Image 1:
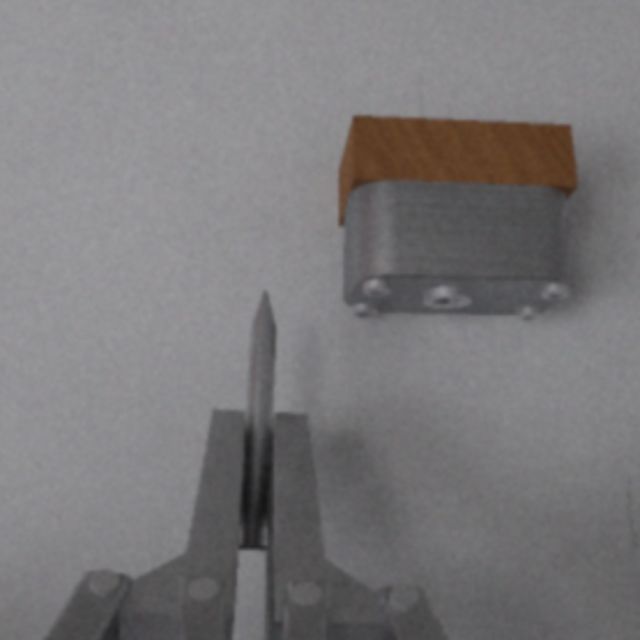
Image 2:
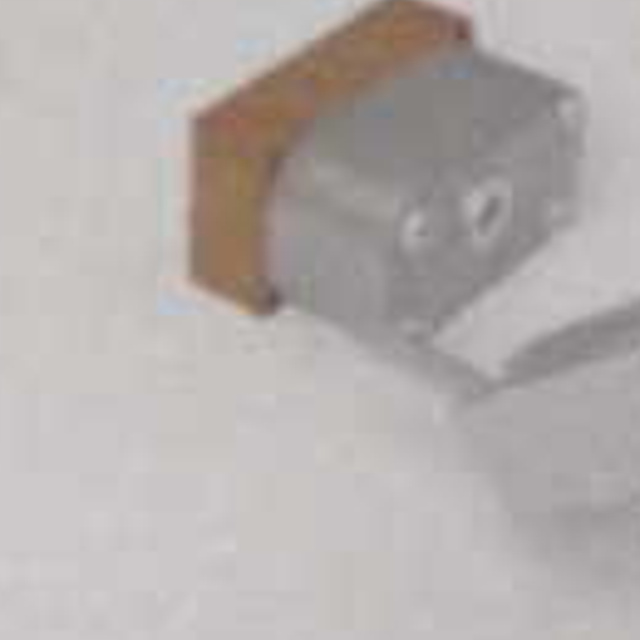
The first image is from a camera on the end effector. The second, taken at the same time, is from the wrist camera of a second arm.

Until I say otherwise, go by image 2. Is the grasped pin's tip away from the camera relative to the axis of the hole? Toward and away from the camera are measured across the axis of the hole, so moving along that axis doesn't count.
No

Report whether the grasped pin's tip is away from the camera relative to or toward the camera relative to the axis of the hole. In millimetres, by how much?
Toward, 33.5 mm

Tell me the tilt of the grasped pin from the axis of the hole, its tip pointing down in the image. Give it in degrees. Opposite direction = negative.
0
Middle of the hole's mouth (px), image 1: (447, 302)
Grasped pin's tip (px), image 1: (265, 290)
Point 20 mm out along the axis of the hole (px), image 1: (448, 393)
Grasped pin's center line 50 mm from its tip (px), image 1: (251, 532)
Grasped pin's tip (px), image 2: (322, 315)
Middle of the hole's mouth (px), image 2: (490, 215)
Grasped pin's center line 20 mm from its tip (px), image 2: (447, 378)
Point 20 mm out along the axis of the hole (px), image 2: (610, 269)
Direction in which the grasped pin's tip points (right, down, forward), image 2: [-0.75, -0.38, 0.54]
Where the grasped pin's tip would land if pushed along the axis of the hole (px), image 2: (322, 314)
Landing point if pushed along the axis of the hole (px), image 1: (265, 289)
